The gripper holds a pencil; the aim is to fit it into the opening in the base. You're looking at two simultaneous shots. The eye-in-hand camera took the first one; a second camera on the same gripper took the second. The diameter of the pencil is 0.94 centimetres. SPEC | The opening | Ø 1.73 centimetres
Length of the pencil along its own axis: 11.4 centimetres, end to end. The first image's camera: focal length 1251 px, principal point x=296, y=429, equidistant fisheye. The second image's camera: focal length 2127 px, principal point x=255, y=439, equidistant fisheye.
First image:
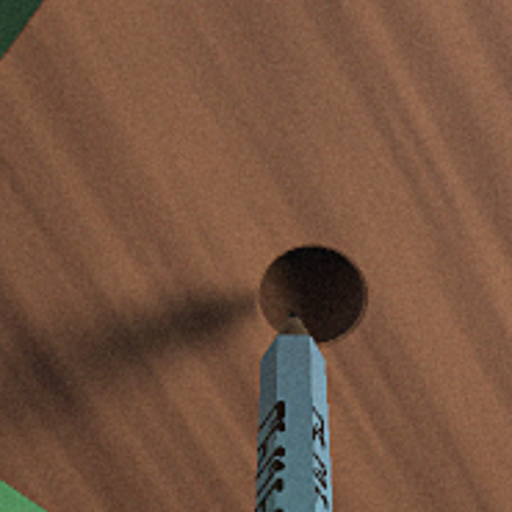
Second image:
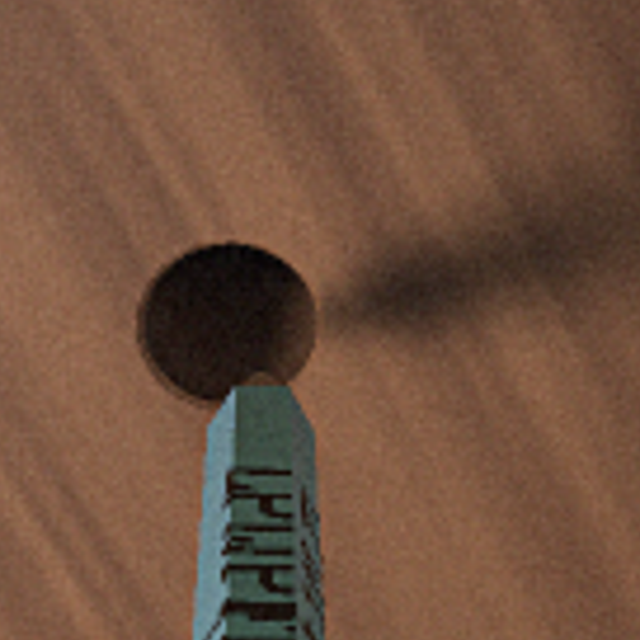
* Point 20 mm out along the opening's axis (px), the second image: x=228, y=414
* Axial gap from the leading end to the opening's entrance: 9.1 mm
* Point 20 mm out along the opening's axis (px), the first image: x=312, y=347
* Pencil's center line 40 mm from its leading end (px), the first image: x=293, y=456
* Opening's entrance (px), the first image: x=311, y=297
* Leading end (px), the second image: x=261, y=373
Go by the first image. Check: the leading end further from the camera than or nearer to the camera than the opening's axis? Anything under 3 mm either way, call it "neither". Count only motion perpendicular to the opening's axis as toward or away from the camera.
neither
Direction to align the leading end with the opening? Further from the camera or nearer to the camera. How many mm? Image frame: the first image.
Further, 0.9 mm
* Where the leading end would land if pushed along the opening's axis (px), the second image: x=261, y=335
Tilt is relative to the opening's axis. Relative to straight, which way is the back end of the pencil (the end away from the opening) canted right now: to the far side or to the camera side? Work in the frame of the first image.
Far side
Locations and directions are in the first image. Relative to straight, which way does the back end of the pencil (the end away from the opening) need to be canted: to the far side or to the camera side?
Camera side
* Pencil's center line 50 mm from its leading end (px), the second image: x=259, y=605
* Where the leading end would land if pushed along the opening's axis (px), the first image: x=292, y=292
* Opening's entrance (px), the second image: x=230, y=327
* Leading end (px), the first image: x=292, y=314
